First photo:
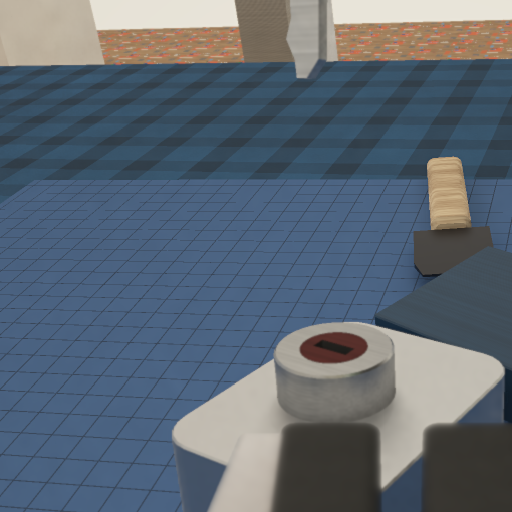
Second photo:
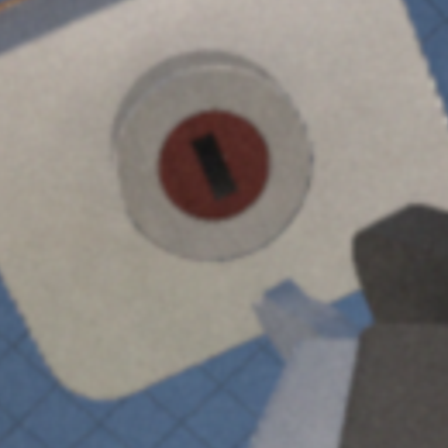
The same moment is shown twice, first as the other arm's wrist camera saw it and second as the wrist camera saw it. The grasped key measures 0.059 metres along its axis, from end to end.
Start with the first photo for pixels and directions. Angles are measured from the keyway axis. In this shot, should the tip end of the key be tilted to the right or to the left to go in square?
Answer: It should be tilted to the right.
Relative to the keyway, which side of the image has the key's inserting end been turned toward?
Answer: Left
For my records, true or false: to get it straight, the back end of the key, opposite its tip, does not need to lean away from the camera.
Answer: True
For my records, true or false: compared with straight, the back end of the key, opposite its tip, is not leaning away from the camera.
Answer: False
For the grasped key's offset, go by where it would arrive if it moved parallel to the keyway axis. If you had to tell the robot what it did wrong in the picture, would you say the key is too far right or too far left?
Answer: I'd say it's too far left.
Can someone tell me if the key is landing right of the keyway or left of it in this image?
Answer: It's landing left of it.
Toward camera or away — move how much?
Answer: 0.9 mm toward the camera.
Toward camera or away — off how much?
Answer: 0.9 mm away from the camera.
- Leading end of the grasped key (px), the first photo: (306, 78)
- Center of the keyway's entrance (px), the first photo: (334, 347)
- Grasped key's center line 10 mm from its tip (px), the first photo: (306, 16)
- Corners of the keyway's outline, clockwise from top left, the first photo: (313, 346), (322, 340), (354, 349), (345, 355)
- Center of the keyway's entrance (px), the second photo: (214, 166)
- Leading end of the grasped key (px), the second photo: (268, 308)
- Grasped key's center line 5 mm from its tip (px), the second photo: (288, 320)
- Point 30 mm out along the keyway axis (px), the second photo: (249, 249)
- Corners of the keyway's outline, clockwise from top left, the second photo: (189, 141), (213, 130), (239, 190), (215, 201)
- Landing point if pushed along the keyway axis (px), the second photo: (203, 151)
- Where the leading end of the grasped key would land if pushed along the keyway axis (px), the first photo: (323, 346)
